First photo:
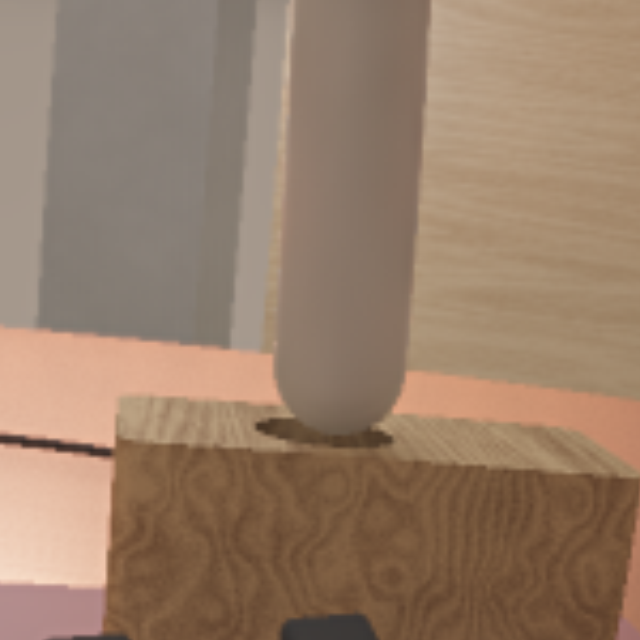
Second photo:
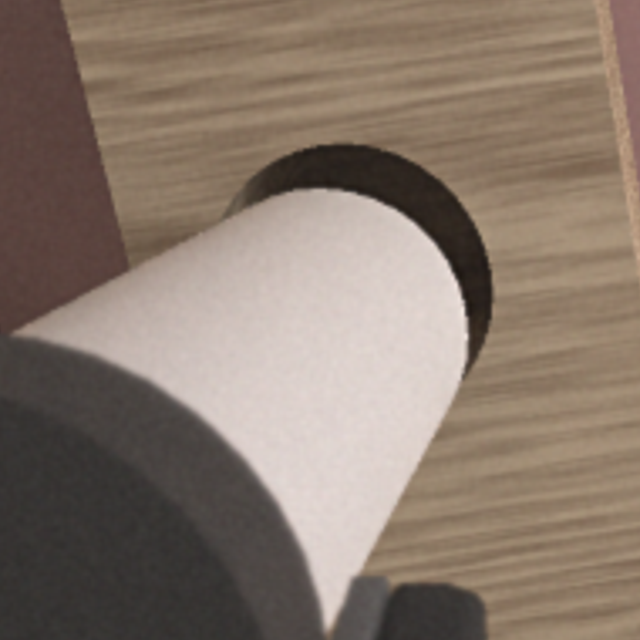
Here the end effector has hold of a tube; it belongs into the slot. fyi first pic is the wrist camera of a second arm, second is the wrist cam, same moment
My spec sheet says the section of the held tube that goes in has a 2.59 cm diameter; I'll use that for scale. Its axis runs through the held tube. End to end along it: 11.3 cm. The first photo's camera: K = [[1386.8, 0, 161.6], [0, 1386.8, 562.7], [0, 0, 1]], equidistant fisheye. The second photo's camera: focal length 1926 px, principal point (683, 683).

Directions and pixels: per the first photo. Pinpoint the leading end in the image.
(334, 432)

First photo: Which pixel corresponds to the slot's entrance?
(324, 432)

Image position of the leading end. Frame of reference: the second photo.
(349, 310)

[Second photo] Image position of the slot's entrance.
(350, 289)

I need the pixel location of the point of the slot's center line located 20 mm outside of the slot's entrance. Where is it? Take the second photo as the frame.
(318, 329)

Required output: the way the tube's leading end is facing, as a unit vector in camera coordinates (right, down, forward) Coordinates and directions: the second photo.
[0.00, -0.34, 0.94]

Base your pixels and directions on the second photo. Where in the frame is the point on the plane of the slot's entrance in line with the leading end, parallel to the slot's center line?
(349, 310)

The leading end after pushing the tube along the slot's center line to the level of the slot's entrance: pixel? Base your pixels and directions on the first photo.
(334, 433)

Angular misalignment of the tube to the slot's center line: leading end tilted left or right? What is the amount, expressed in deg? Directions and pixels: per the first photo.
1° right

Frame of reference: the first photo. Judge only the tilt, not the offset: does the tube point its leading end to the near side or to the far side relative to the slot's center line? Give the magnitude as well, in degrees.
1° to the far side

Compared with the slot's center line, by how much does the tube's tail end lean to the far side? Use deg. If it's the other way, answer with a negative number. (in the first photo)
-1

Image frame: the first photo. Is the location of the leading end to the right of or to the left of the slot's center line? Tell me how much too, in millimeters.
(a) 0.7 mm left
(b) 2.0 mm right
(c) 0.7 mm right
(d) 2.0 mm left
b

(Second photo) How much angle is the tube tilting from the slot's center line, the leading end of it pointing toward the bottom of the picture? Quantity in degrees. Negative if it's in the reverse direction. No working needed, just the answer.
1
